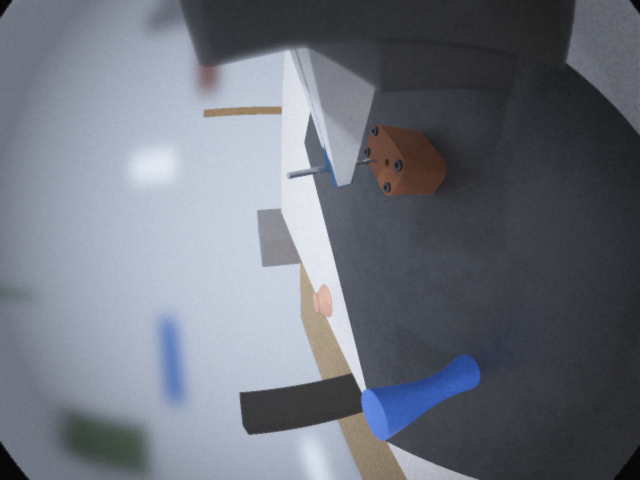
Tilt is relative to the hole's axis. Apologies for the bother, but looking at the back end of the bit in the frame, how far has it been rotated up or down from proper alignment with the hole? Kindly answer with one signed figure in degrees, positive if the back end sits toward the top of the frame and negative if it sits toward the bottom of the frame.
-8°

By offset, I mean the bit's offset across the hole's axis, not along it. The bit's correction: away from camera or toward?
Away from the camera.

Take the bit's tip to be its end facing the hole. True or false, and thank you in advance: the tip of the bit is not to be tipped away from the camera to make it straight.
True

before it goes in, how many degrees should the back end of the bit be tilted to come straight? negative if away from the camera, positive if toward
-13°

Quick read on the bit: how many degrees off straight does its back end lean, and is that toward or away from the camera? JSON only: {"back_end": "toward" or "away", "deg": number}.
{"back_end": "toward", "deg": 13}
